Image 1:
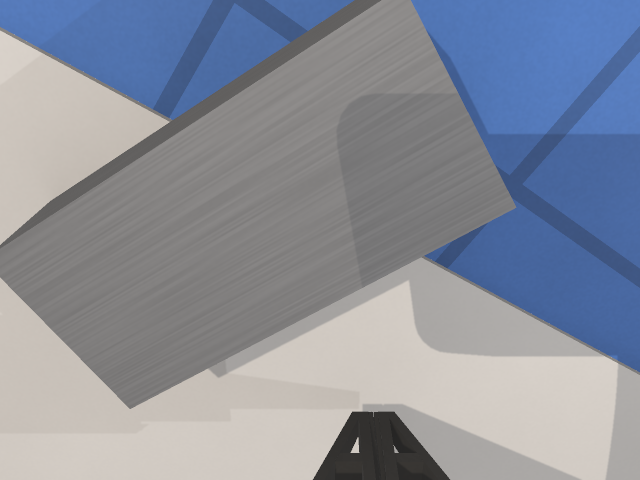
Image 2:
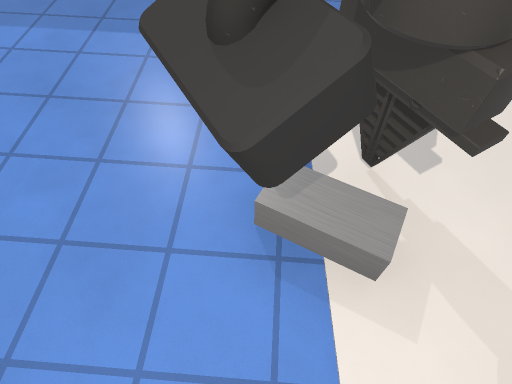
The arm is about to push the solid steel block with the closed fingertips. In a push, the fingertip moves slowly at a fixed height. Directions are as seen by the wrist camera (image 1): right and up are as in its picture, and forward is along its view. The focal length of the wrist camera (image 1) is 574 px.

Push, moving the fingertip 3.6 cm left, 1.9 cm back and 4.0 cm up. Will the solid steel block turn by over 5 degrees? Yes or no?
Yes

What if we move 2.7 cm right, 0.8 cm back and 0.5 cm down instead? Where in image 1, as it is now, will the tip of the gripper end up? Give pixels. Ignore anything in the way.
[514, 460]
